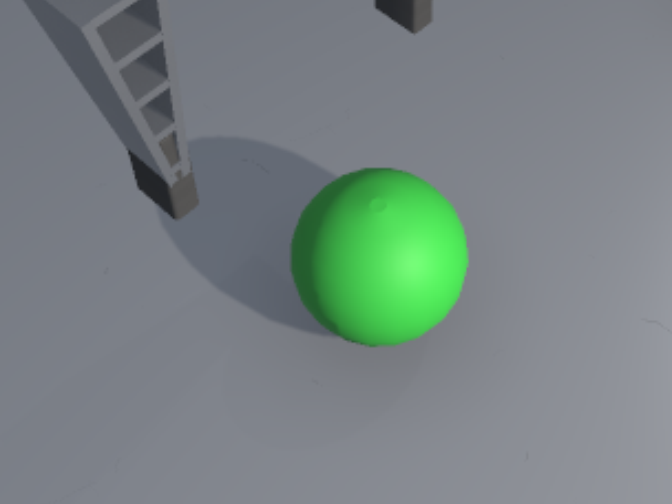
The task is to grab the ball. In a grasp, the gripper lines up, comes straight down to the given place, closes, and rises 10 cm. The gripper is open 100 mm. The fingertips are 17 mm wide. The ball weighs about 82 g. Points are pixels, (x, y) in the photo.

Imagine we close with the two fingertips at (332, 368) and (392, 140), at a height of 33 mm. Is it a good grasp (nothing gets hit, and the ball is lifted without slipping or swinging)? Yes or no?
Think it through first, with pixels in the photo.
Way in: clear.
The fingers overlap it by 30 mm from their tips.
Width at the pads: 63 mm
Once gripped, the pads press on it about 10° from head-on.
Weight: about 82 g
Center of mass: (379, 256), 6 mm horizontally from the middle of where it's gripped
The pads can hold that.
Answer: Yes
